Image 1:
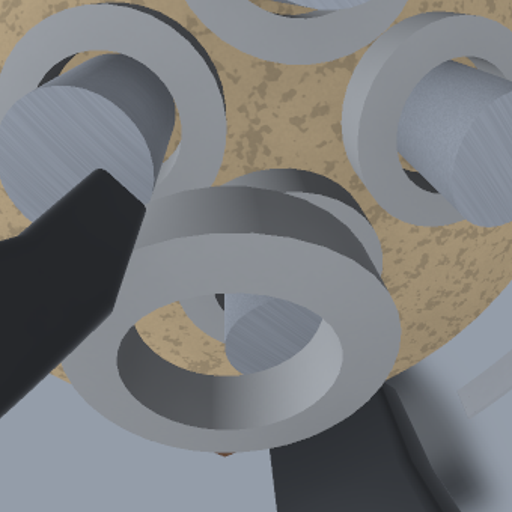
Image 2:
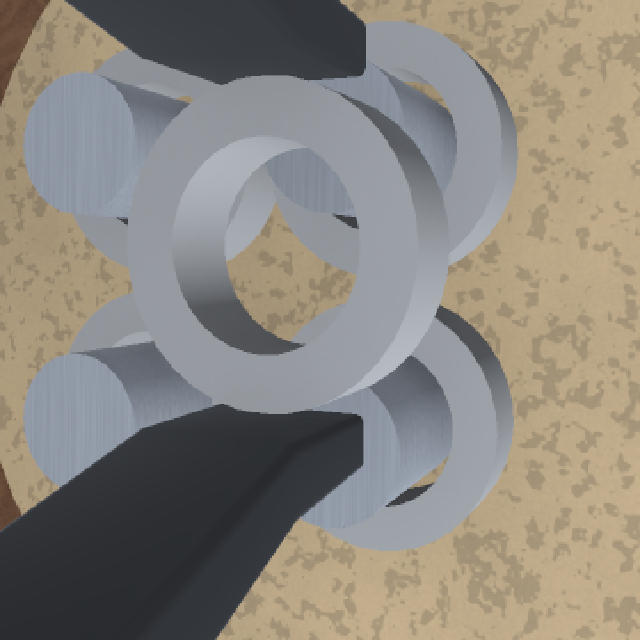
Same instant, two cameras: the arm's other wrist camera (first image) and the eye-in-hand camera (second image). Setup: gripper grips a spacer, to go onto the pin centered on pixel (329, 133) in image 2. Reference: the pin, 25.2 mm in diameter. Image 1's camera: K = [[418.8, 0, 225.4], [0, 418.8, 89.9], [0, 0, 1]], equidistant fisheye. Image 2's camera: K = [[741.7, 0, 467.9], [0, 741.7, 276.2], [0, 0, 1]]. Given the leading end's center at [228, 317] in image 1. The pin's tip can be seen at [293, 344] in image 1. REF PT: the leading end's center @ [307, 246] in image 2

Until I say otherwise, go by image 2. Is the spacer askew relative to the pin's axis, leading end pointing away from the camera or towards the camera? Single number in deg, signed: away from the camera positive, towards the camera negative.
-1
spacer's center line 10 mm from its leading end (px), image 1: [229, 365]
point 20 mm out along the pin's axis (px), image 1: [311, 433]
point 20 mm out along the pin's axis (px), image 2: [256, 107]
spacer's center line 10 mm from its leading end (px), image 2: [269, 246]
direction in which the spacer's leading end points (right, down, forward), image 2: [0.32, -0.03, 0.95]
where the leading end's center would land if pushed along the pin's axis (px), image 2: [325, 247]
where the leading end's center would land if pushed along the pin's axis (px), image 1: [227, 295]
